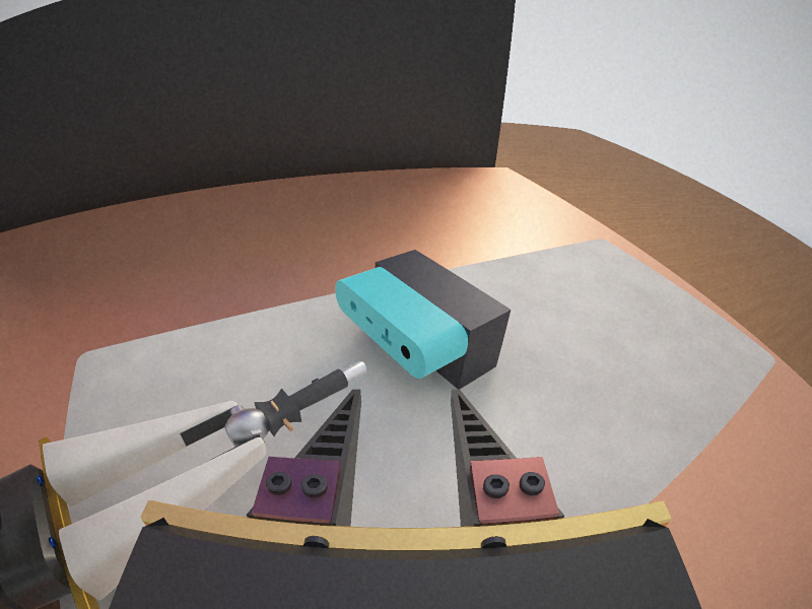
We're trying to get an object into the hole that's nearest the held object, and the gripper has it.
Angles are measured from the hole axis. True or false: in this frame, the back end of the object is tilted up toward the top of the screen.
False
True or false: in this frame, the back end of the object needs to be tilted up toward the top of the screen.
True
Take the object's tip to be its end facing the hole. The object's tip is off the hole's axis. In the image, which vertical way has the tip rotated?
Up
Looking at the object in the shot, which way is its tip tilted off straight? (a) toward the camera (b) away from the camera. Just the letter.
b
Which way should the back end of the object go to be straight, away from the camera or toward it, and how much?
Away from the camera, 3 degrees.
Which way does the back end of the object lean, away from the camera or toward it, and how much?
Toward the camera, 3 degrees.
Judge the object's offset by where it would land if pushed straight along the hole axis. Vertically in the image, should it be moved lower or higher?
Lower
